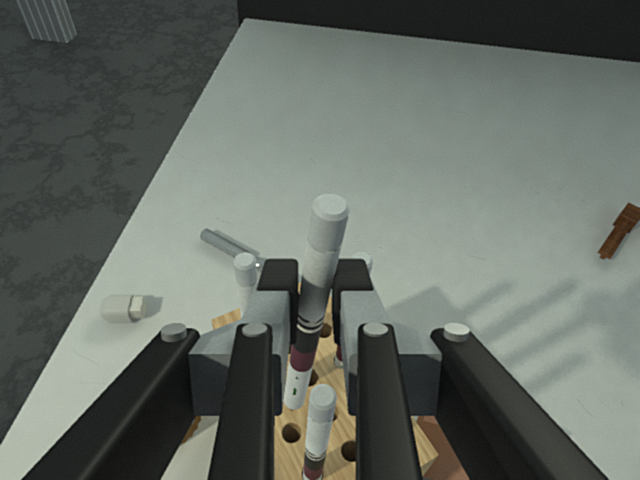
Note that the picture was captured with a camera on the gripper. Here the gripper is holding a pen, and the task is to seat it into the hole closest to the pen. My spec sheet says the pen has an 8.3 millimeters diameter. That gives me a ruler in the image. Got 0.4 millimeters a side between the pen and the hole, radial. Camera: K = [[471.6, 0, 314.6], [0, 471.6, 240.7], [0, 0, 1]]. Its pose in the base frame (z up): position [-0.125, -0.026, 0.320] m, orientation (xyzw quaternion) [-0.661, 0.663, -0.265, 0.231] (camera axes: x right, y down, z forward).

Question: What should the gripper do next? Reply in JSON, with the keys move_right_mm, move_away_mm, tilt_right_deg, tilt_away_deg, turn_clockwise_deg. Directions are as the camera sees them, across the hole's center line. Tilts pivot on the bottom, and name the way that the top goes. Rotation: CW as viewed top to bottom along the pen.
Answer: {"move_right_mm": 0.0, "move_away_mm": 0.1, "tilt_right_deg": -4, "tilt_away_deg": 1, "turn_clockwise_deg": 0}

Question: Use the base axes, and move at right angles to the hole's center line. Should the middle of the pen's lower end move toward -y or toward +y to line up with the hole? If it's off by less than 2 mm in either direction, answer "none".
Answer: none

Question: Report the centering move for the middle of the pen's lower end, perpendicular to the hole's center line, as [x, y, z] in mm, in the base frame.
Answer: [0.1, 0.0, 0.0]

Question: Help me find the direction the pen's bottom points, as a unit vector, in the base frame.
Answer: [0.02, 0.06, -1.00]
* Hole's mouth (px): [291, 432]
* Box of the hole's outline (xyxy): [281, 422, 301, 442]
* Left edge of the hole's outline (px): [281, 432]
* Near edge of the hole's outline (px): [291, 442]
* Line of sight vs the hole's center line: 19°
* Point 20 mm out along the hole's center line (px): [291, 416]
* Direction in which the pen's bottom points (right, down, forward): [-0.11, 0.64, 0.76]
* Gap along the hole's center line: 26.7 mm
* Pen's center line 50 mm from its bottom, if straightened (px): [293, 351]
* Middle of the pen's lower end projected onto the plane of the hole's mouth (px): [291, 432]
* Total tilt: 4°
